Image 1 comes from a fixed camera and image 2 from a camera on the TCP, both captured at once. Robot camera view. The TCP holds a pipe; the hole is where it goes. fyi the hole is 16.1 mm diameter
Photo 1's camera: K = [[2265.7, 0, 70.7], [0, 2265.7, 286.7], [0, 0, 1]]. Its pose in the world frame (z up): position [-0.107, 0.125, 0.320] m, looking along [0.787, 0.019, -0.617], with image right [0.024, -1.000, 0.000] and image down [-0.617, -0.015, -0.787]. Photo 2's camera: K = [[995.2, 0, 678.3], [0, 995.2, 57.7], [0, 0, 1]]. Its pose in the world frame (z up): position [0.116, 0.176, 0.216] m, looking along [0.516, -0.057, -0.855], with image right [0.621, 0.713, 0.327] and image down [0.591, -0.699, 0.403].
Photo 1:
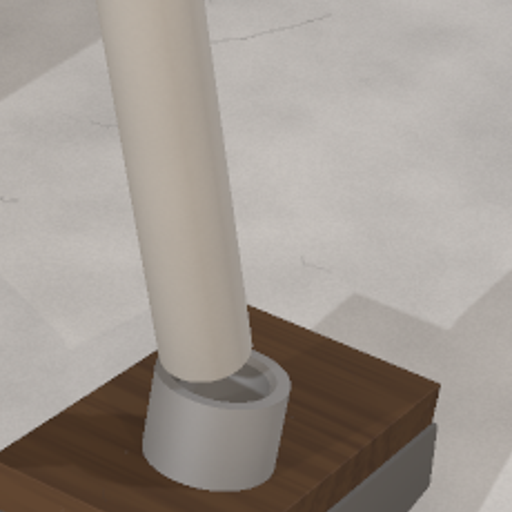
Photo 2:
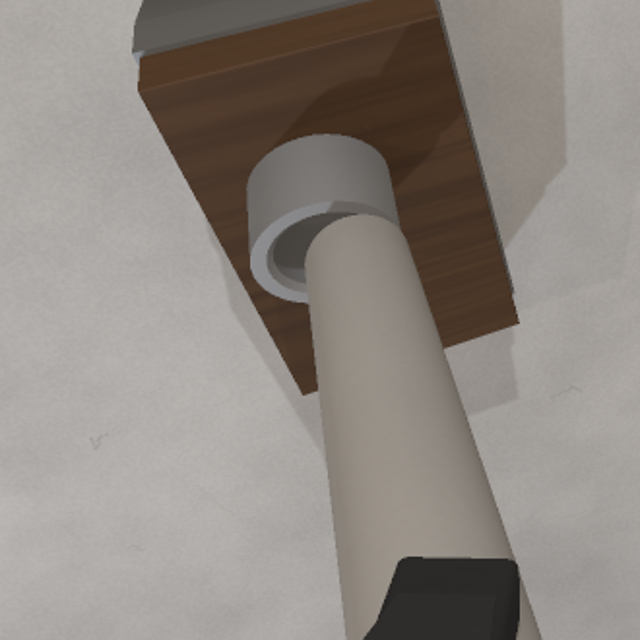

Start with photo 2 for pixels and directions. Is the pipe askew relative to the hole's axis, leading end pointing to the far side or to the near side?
Far side
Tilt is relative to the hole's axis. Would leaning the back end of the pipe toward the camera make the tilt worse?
Yes
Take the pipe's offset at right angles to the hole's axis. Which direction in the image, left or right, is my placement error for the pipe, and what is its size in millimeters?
Right, 4.2 mm
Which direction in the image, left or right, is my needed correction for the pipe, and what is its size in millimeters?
Left, 4.2 mm
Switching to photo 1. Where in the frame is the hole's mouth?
(223, 374)
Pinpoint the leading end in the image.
(205, 348)
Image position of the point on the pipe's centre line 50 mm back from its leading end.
(168, 113)
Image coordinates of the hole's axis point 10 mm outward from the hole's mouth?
(232, 321)
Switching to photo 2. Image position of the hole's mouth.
(328, 253)
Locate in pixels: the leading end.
(358, 261)
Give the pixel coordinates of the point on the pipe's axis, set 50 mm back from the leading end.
(401, 454)
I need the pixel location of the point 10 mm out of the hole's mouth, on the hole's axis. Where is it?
(334, 303)
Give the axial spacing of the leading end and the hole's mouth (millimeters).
3.1 mm
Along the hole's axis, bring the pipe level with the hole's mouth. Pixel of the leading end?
(356, 246)
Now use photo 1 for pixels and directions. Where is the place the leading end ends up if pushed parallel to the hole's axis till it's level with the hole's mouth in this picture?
(202, 364)
